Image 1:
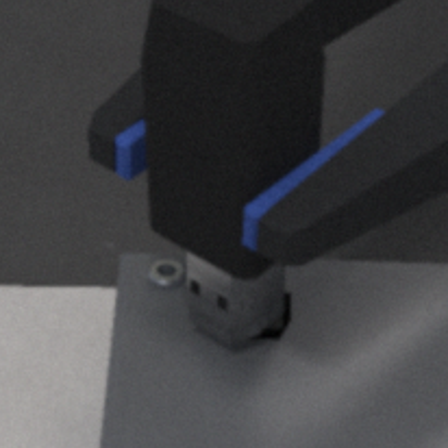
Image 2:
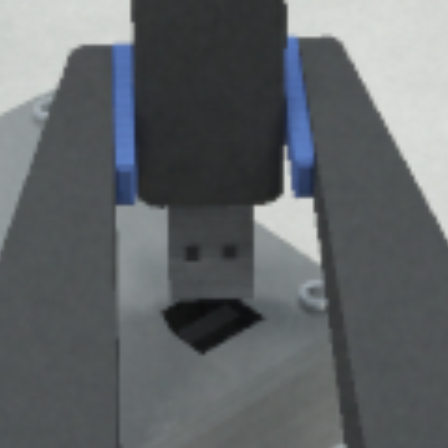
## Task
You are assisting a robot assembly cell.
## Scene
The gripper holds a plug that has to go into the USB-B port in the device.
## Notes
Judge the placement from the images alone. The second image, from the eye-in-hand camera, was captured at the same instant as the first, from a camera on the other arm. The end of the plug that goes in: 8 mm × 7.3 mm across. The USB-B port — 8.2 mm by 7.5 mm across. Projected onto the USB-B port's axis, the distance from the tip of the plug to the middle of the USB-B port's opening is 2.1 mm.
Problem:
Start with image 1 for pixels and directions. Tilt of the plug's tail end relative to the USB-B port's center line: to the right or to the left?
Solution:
left

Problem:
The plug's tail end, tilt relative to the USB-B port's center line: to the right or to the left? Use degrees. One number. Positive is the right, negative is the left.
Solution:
-2

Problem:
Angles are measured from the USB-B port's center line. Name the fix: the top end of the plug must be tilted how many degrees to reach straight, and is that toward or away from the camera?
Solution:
2 degrees away from the camera

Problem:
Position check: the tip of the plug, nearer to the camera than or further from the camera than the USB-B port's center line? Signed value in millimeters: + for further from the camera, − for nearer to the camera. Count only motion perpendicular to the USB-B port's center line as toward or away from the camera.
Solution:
-2.5

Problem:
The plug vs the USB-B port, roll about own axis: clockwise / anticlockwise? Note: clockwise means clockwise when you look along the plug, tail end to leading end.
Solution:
clockwise
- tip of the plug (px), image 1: x=231, y=315
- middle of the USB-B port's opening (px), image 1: x=252, y=314
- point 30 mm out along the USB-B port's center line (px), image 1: x=271, y=71
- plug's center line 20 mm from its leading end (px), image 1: x=232, y=163
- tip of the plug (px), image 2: x=209, y=278
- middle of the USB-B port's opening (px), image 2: x=208, y=317
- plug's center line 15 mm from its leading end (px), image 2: x=208, y=148
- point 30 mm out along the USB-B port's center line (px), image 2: x=204, y=56
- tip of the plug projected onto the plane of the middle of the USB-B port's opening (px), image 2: x=209, y=295
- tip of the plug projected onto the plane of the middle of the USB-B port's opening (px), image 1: x=230, y=329

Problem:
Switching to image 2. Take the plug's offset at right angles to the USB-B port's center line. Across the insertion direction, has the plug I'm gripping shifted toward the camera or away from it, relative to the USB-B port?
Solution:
It has shifted away from the camera.
